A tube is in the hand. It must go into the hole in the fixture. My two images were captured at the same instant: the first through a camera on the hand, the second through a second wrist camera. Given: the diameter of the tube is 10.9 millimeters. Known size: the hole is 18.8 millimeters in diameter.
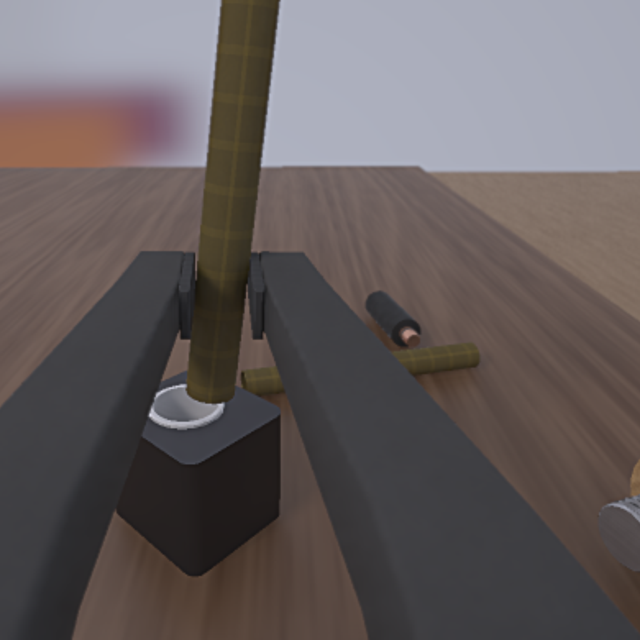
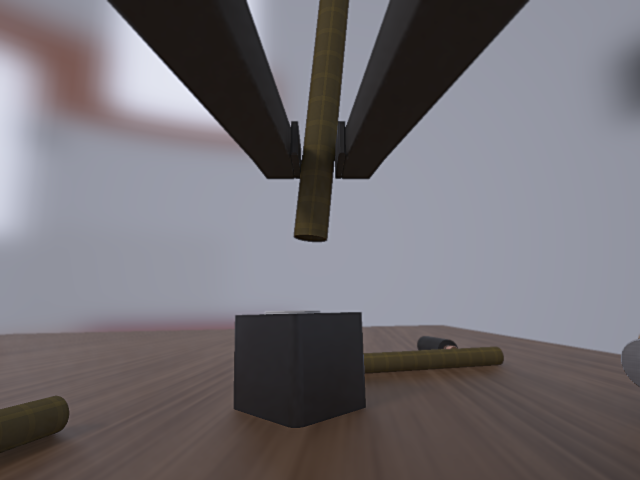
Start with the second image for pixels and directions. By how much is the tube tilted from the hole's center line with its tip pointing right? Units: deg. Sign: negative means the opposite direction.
-7
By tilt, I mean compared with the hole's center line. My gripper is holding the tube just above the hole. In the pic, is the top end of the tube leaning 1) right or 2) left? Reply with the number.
1
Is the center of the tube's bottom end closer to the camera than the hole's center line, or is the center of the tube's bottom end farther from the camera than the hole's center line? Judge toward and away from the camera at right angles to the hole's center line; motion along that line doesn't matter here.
closer
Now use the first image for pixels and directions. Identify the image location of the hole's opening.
(185, 403)
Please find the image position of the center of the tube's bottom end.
(210, 391)
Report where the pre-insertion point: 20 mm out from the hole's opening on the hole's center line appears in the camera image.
(183, 339)
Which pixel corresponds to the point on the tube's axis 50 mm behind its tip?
(233, 167)
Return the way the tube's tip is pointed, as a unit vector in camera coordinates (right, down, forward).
[-0.10, 0.96, 0.27]
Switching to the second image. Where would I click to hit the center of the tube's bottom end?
(310, 238)
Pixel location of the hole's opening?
(292, 310)
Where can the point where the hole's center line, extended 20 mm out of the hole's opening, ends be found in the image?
(291, 260)
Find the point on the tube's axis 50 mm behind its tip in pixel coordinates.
(324, 97)
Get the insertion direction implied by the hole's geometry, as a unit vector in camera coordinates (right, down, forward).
[0.02, 0.98, -0.18]
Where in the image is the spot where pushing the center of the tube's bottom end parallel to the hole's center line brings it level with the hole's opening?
(311, 309)
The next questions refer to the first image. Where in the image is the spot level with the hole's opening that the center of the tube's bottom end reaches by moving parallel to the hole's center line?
(212, 475)
